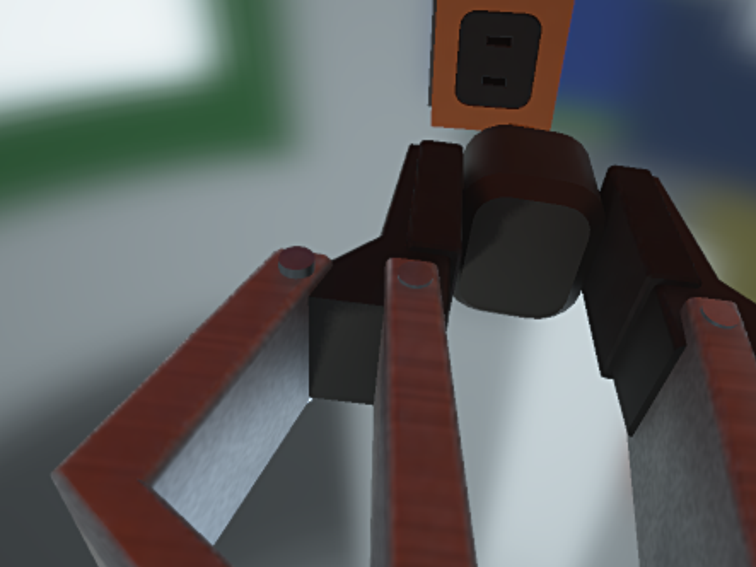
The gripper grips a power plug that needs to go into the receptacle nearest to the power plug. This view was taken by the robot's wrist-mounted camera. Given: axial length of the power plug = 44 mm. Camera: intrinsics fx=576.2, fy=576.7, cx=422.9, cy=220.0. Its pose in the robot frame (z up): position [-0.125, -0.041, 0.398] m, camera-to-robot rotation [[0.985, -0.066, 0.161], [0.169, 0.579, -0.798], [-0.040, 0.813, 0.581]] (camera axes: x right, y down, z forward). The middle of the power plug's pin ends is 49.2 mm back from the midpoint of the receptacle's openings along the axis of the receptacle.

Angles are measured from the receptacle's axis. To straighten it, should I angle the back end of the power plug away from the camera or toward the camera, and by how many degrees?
Away from the camera, 2 degrees
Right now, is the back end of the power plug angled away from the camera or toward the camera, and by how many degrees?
Toward the camera, 2 degrees
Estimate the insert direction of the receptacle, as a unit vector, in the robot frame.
[0.26, -0.97, 0.00]
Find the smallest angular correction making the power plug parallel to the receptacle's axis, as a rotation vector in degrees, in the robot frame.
[1, 0, -1]
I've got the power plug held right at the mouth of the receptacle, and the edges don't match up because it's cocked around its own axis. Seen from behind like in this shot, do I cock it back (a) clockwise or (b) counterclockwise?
b
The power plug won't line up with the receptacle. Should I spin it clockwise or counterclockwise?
Spin it 4° counterclockwise.
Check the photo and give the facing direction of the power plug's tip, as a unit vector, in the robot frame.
[0.27, -0.96, 0.03]
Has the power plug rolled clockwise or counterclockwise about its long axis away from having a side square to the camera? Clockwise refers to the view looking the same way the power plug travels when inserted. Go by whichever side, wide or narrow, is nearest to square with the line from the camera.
Clockwise
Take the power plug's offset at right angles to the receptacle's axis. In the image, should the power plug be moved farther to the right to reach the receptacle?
No
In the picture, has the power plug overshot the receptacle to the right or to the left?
It has overshot to the right.
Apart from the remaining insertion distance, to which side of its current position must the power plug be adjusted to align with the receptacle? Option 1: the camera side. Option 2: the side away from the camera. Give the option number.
1
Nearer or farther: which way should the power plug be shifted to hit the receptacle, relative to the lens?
Nearer
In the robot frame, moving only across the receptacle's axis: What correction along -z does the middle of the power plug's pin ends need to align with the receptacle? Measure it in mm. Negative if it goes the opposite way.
+3.8
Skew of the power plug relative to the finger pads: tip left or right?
Right
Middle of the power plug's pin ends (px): (515, 151)
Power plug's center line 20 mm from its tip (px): (517, 193)
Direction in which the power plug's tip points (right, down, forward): [0.11, -0.55, 0.83]
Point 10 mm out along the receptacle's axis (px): (496, 74)
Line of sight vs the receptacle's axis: 20°
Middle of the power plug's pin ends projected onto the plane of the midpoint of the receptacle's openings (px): (509, 75)
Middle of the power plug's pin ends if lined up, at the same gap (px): (498, 135)
